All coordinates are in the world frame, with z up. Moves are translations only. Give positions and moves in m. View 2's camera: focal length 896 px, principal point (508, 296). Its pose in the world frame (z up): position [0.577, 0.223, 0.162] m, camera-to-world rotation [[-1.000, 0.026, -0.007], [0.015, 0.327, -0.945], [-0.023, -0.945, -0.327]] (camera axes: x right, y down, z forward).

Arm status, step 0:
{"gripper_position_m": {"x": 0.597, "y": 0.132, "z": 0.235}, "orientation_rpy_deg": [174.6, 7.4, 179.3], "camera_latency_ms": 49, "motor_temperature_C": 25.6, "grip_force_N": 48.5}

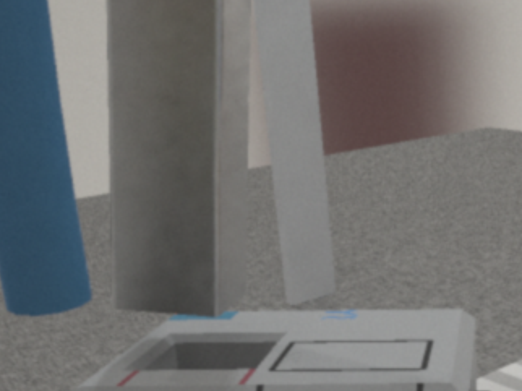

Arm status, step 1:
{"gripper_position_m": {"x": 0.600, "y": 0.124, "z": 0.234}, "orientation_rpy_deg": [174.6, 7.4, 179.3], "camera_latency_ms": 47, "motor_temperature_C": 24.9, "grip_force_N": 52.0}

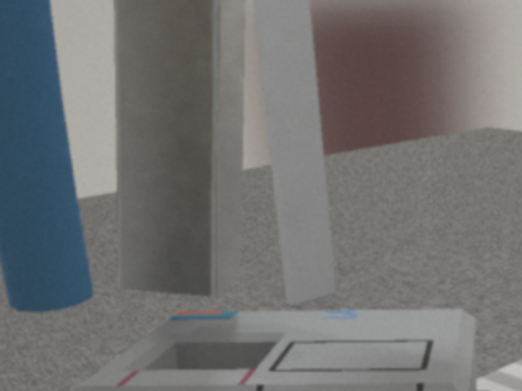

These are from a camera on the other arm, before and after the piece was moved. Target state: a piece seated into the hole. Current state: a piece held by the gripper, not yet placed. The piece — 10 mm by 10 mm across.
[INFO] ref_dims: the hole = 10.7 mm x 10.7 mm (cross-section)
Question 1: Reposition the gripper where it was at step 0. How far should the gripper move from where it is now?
{"x": -0.003, "y": 0.008, "z": 0.001}

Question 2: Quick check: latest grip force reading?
52.0 N

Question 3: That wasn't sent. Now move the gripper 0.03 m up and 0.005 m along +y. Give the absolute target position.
{"x": 0.600, "y": 0.129, "z": 0.264}
